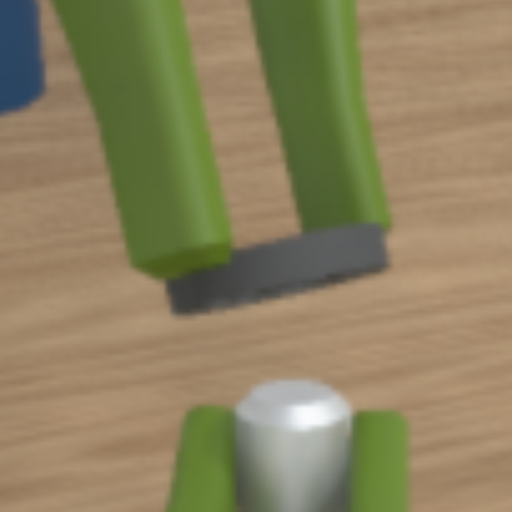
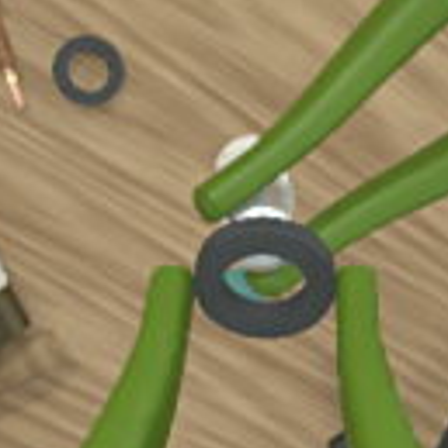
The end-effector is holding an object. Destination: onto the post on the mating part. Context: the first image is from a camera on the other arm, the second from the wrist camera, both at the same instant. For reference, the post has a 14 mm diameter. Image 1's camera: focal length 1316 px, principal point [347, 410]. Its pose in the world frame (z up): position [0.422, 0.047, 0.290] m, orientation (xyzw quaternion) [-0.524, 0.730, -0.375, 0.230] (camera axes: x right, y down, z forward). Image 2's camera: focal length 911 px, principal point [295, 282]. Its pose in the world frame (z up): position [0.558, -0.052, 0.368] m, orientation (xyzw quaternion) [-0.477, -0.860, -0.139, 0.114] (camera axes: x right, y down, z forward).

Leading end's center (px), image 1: [282, 293]
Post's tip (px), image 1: [292, 392]
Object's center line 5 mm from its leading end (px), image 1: [273, 251]
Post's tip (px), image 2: [263, 242]
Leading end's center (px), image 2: [265, 270]
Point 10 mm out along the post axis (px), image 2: [265, 259]
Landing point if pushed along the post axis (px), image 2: [262, 250]
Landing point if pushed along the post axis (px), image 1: [282, 389]

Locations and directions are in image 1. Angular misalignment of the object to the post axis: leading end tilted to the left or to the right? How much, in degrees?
Right, 13°

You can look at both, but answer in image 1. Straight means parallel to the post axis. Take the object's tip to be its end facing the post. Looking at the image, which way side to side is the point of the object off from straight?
Right

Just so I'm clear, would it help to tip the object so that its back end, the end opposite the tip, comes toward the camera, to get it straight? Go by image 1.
Yes

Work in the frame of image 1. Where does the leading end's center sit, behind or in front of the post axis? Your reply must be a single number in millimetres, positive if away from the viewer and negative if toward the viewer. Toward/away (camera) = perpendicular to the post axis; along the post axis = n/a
1.1

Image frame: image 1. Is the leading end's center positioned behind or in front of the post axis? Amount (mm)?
Behind, 1.1 mm
